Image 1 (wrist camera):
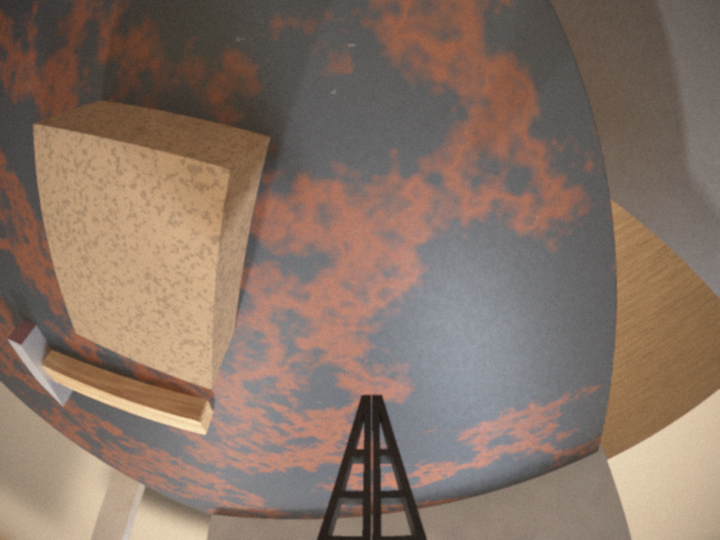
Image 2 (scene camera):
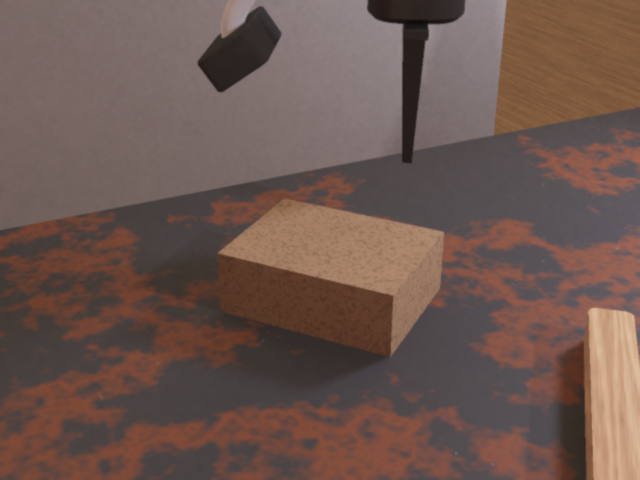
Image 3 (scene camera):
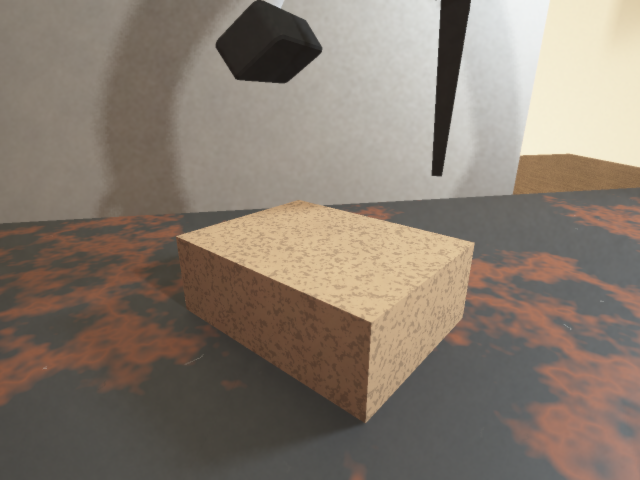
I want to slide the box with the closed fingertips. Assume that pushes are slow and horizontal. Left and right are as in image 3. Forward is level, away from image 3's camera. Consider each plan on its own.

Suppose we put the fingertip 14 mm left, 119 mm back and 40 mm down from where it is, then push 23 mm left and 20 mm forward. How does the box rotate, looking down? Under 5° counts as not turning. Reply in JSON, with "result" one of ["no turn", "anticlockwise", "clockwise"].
{"result": "no turn"}

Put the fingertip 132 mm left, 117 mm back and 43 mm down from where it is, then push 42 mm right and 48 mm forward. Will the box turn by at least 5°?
Yes

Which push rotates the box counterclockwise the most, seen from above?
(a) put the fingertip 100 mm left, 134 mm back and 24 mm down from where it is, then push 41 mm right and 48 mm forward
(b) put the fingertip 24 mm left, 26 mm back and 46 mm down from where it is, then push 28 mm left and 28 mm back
(a)

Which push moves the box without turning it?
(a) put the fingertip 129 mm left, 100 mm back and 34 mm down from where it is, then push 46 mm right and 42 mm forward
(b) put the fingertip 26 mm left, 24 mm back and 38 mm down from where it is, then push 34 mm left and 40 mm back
(b)

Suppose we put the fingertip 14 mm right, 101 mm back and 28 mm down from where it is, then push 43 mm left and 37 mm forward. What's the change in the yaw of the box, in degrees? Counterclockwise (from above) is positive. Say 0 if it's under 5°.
17

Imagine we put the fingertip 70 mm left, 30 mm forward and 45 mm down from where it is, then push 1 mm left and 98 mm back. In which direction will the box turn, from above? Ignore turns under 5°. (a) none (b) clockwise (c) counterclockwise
c
